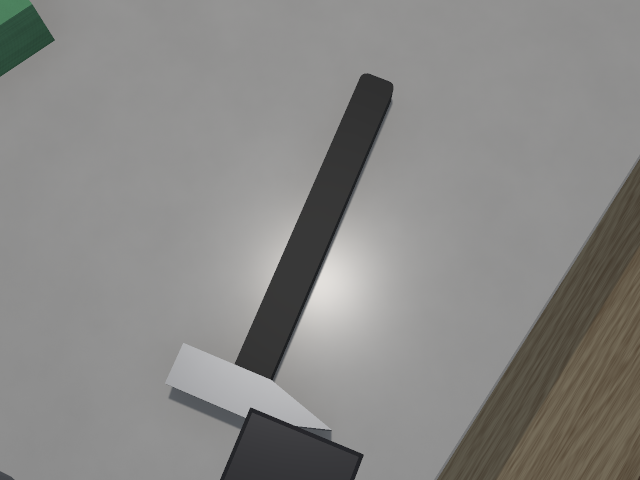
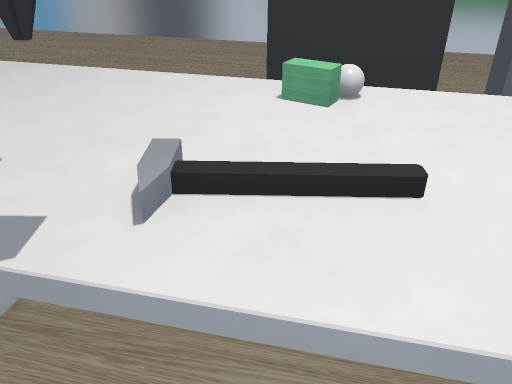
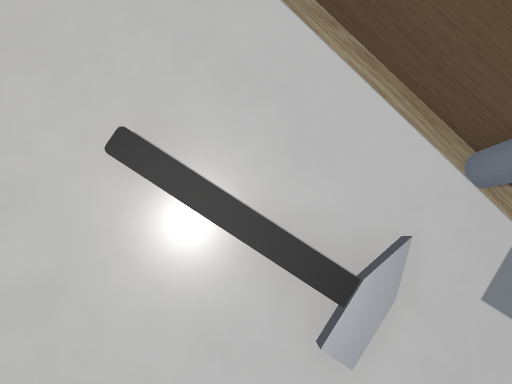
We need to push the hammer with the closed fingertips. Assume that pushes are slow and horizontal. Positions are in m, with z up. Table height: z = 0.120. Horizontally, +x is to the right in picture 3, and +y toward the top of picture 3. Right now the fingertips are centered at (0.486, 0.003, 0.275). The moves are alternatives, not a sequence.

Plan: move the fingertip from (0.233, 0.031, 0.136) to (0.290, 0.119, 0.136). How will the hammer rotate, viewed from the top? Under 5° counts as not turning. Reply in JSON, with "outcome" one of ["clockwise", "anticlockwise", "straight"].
{"outcome": "clockwise"}

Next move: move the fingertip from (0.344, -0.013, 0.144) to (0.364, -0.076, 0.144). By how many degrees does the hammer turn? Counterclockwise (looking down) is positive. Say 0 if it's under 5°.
16

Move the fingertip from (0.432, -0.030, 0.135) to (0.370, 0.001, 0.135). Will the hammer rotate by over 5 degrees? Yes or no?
No

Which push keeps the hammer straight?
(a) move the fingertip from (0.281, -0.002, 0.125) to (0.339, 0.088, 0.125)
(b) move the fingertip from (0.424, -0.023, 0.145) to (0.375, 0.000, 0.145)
(b)

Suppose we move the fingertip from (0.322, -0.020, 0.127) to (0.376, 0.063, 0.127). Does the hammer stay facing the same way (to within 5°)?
No.

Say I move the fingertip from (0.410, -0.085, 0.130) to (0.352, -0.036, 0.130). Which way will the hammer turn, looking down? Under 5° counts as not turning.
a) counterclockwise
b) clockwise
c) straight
b

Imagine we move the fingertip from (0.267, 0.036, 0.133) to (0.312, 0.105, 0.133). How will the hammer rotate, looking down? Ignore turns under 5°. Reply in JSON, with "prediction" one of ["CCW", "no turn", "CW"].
{"prediction": "CW"}
